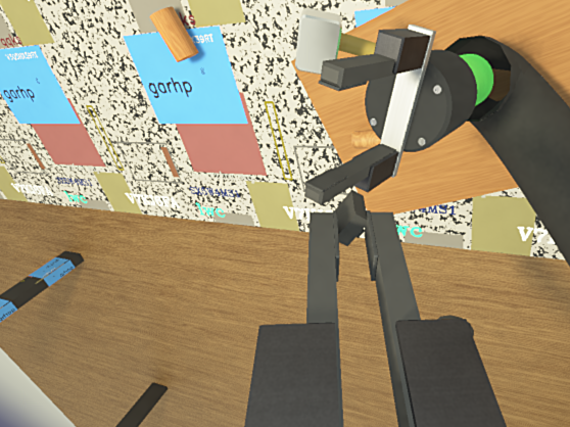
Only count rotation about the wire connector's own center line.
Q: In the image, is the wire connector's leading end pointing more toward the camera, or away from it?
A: Away
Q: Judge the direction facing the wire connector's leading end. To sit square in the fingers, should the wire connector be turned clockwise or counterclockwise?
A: Clockwise
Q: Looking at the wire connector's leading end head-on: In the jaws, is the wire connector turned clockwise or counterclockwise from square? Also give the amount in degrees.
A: 32° counterclockwise
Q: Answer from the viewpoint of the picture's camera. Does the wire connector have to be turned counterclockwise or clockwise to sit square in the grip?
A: Counterclockwise
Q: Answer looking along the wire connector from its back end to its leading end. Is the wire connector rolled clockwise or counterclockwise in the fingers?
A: Clockwise
